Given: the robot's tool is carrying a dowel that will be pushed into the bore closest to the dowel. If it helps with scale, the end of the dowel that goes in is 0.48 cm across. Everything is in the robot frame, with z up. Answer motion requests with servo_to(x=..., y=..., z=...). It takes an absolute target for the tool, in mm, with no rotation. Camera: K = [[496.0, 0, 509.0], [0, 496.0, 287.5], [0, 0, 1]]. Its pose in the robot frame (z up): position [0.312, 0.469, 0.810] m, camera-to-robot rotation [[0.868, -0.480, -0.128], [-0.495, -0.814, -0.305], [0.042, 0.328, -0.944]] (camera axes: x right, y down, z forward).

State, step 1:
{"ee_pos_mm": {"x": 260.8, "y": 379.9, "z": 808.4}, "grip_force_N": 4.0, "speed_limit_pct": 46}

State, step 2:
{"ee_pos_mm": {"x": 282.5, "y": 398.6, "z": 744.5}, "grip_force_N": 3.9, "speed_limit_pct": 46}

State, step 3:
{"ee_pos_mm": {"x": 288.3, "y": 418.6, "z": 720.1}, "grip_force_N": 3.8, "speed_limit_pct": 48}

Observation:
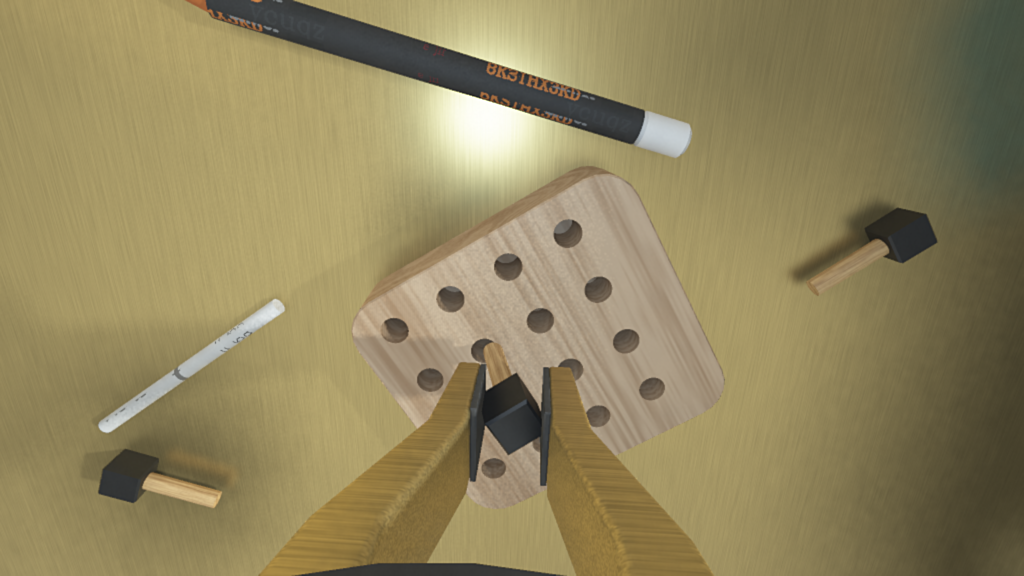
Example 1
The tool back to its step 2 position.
servo_to(x=282.5, y=398.6, z=744.5)
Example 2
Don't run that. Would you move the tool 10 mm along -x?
servo_to(x=278.3, y=418.6, z=720.1)
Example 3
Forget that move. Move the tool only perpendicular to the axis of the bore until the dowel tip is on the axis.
servo_to(x=286.4, y=419.5, z=720.1)
